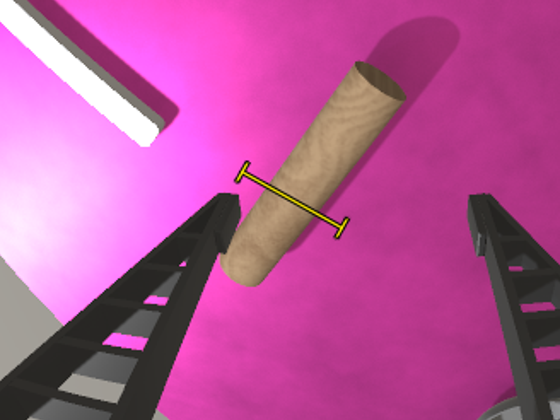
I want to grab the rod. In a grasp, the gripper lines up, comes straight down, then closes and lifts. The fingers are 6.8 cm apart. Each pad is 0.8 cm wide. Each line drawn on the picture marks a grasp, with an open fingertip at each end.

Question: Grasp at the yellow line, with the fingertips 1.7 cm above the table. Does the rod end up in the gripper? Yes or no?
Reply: Yes
